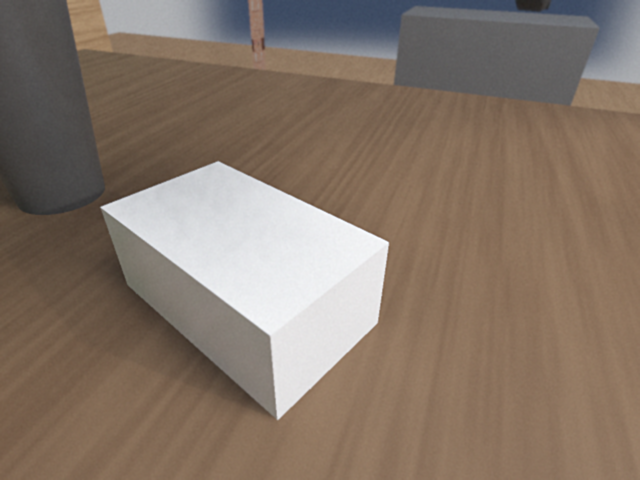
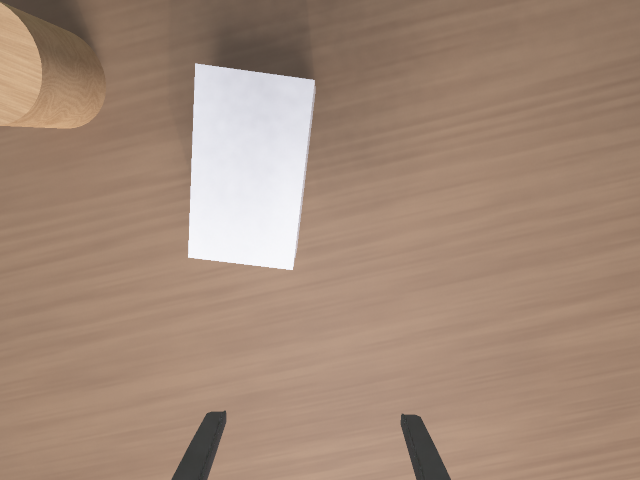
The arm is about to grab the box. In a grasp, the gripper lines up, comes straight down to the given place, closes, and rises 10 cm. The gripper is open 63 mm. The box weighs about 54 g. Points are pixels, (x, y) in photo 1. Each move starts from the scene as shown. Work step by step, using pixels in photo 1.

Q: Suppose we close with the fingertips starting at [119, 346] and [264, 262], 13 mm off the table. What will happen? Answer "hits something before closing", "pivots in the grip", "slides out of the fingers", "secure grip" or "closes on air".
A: Way in: a finger hits the box at [257, 206].
Answer: hits something before closing

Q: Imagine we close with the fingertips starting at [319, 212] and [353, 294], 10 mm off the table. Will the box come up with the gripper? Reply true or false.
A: Way in: a finger hits the box at [365, 233].
Answer: false

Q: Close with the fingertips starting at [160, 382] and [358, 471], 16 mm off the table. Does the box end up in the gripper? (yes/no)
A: Way in: clear.
Between the pads: nothing. They close 9 mm to the side of it.
Answer: no
